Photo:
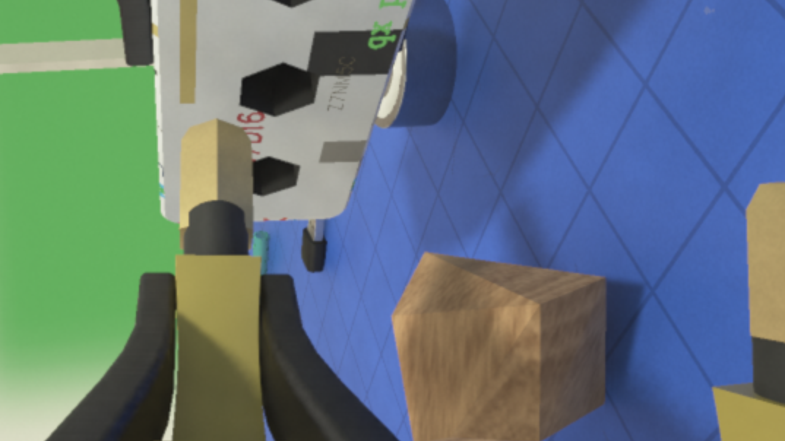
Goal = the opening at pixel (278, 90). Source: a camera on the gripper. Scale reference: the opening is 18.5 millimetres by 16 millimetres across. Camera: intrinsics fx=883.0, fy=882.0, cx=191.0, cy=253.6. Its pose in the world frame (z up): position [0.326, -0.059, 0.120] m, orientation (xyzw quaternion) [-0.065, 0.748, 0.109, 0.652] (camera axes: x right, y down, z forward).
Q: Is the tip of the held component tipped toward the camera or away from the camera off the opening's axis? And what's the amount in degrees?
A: Away, 1 degree
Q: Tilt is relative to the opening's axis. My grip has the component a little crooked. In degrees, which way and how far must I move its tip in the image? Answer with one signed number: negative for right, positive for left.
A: 3°
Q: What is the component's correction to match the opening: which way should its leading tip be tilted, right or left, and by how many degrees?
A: Left, 3 degrees
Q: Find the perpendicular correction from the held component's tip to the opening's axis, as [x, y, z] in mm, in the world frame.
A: [-1.3, 0.4, -13.7]
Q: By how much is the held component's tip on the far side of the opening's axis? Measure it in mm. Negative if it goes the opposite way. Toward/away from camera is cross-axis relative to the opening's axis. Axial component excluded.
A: -1.9
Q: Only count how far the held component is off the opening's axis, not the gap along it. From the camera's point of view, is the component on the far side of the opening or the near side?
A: The near side
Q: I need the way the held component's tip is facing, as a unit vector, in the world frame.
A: [0.65, -0.75, -0.14]
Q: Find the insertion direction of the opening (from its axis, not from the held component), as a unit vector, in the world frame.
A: [0.65, -0.75, -0.09]
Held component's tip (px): [215, 136]
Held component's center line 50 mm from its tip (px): [216, 371]
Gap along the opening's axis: 11.1 mm
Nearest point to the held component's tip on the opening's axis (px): [283, 134]
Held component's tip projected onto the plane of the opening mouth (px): [212, 91]
